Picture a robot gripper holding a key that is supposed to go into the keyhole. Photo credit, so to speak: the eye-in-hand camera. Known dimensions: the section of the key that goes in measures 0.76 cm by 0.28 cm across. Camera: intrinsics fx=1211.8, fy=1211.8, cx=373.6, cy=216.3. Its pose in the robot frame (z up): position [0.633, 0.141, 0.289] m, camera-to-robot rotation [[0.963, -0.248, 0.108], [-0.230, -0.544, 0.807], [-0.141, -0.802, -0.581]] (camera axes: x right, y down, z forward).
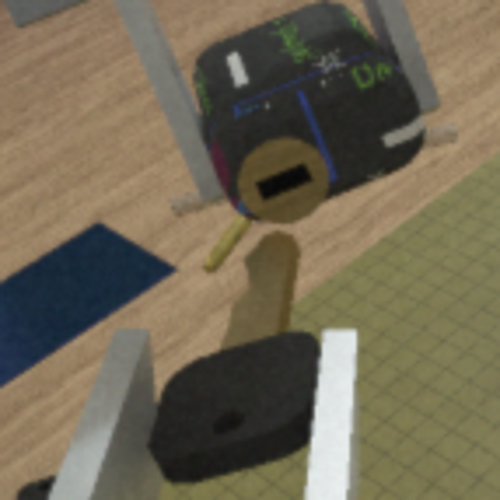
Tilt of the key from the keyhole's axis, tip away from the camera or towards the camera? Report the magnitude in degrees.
1° towards
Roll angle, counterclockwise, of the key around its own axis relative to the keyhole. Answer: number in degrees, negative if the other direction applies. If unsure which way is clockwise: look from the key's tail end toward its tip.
0
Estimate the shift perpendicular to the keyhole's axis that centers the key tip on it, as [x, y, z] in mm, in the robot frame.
[3.8, 0.8, 4.1]
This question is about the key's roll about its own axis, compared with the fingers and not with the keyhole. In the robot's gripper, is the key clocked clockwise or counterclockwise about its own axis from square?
Counterclockwise
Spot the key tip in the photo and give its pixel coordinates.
[273, 241]
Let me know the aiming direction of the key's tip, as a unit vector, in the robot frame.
[0.23, 0.96, -0.16]
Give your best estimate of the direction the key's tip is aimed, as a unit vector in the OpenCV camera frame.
[0.02, -0.45, 0.89]
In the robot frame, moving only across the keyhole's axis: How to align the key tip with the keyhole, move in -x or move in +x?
+x
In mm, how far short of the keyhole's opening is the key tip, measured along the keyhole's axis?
10.7 mm
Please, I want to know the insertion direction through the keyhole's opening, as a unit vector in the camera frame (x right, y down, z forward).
[-0.20, -0.37, 0.91]
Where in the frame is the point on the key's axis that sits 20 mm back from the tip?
[258, 315]
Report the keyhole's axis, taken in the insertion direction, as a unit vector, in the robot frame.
[0.00, 0.98, -0.20]
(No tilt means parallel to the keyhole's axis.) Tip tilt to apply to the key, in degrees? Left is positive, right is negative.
+13°
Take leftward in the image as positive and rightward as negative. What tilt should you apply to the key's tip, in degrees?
13°
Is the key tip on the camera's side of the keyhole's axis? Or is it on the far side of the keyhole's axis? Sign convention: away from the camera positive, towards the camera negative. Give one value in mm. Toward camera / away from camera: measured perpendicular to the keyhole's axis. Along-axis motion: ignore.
3.8
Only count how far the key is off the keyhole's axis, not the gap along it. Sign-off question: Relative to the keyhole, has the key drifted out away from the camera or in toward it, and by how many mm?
Out away from the camera, 3.8 mm
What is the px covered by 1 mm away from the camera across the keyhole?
6.3
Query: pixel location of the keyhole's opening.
[284, 181]
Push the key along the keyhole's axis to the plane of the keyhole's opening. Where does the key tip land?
[265, 213]
